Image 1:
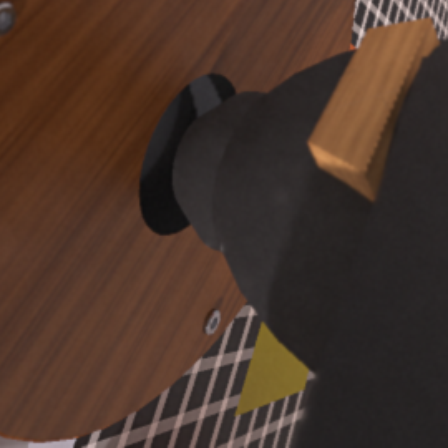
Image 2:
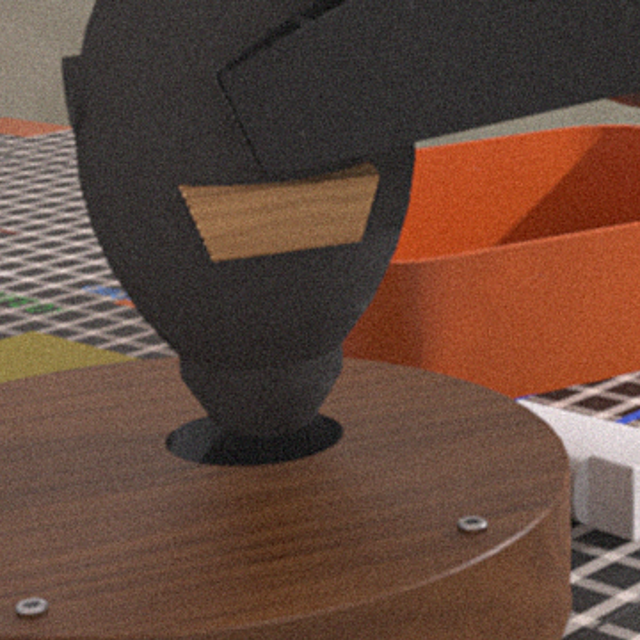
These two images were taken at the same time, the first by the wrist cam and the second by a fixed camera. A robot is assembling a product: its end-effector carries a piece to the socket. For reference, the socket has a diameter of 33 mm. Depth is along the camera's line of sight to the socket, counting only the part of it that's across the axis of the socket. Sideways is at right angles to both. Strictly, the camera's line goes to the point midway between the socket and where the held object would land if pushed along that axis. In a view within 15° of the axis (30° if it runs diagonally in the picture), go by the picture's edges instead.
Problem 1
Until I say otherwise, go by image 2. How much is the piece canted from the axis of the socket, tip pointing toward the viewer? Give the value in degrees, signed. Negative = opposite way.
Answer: -10
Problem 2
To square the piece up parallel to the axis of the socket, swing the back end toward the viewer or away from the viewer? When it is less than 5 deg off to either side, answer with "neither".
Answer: Away
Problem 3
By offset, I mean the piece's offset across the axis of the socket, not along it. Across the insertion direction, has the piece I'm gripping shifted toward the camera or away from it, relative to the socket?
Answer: It has shifted toward the camera.
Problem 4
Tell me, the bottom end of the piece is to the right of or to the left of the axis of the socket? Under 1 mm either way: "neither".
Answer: Right
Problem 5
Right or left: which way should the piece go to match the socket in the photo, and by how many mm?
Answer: Left, 2.1 mm
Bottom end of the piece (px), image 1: (206,161)
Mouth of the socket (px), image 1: (194,151)
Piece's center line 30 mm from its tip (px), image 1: (326,183)
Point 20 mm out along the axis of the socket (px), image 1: (271,178)
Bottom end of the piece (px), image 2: (264,410)
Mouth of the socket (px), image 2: (254,436)
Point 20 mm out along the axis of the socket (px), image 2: (247,331)
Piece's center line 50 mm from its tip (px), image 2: (247,152)
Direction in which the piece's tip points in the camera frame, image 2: [0.02, 0.87, 0.48]
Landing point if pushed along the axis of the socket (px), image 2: (266,436)
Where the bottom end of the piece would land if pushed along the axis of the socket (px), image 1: (187,154)
